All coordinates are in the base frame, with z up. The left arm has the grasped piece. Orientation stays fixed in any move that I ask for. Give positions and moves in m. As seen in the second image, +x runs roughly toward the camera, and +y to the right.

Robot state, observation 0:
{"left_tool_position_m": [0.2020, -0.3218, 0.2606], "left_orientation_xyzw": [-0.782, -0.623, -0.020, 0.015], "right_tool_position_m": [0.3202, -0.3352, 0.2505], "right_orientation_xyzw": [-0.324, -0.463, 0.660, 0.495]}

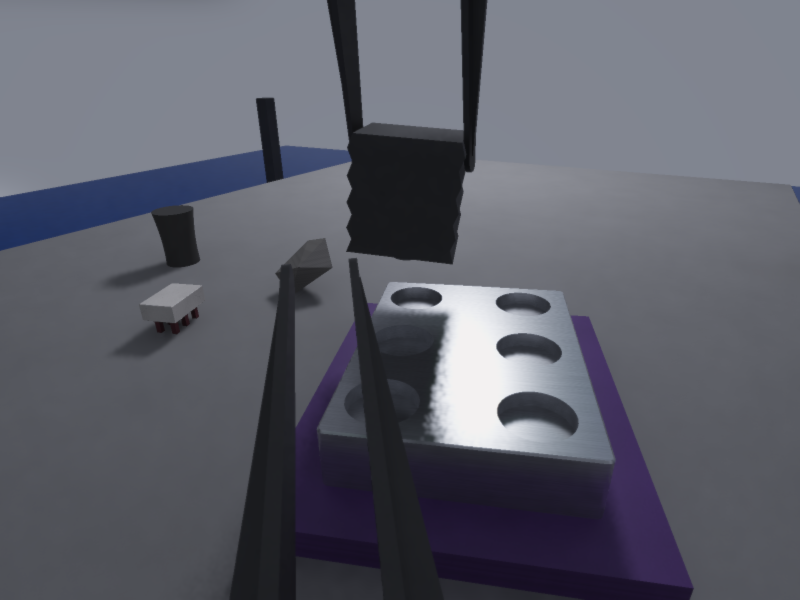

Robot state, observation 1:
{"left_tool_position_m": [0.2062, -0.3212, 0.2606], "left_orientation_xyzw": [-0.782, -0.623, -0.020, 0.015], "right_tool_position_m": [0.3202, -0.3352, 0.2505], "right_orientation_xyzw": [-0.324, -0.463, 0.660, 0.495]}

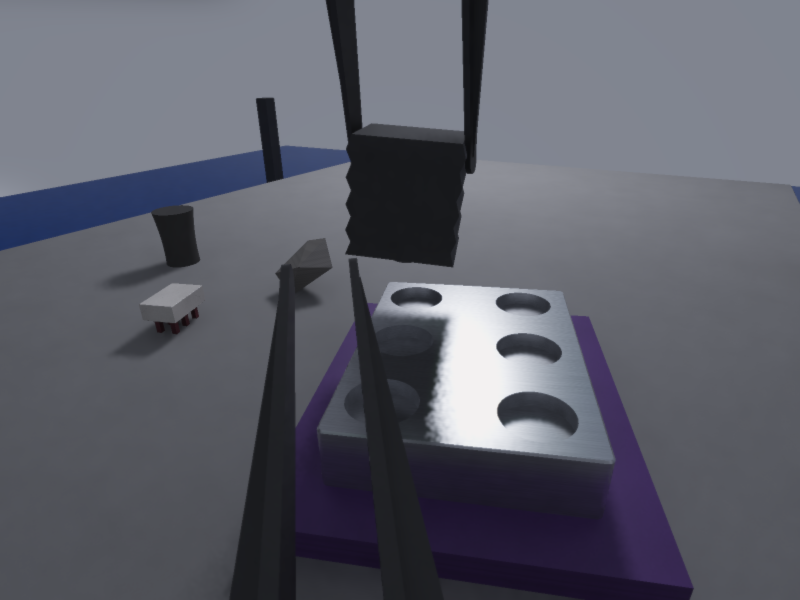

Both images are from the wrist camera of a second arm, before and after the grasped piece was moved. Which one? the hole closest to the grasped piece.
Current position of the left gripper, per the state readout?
[0.2062, -0.3212, 0.2606]

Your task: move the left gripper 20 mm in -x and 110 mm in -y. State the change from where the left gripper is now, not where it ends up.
[-0.0200, -0.1100, 0.0000]
